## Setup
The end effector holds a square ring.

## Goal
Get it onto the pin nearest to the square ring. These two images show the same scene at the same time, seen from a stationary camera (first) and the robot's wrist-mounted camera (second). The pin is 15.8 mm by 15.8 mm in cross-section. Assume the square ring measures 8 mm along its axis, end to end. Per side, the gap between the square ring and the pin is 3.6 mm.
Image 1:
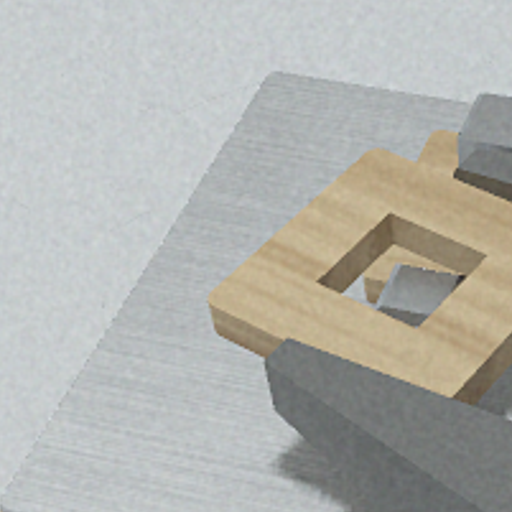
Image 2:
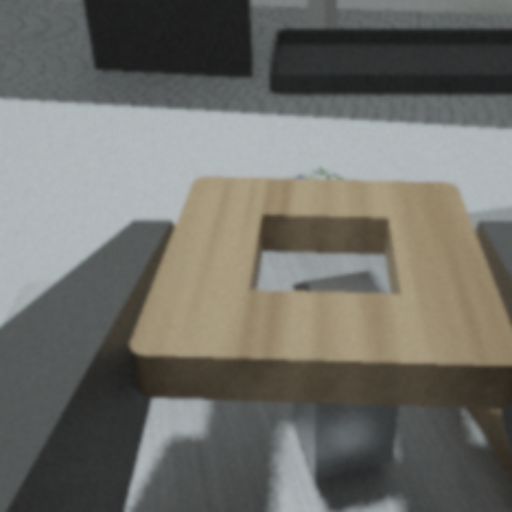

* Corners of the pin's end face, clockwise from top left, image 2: [305, 280], [367, 270], [392, 309], [325, 321]
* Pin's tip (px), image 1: [420, 290]
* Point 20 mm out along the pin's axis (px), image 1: [412, 211]
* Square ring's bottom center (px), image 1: [406, 300]
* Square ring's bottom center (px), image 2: [323, 290]
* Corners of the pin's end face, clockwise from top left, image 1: [401, 264], [459, 274], [440, 317], [381, 305]
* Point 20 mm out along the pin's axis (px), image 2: [351, 192]
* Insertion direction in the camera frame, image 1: [0.01, 0.66, 0.76]

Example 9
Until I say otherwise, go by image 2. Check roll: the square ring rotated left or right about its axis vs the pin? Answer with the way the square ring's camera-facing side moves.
Left

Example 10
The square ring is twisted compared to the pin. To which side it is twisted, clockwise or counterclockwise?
Clockwise
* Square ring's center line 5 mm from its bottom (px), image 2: [324, 266]
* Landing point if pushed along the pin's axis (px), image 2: [323, 293]

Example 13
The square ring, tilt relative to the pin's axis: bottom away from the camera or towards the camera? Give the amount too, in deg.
0 degrees
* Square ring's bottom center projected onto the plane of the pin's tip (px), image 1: [406, 302]
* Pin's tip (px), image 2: [347, 294]
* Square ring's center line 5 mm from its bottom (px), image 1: [404, 280]

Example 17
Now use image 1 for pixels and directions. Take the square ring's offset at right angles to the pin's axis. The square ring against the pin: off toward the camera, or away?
toward the camera

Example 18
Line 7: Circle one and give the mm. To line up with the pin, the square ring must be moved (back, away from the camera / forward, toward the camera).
Back, away from the camera, 2.9 mm
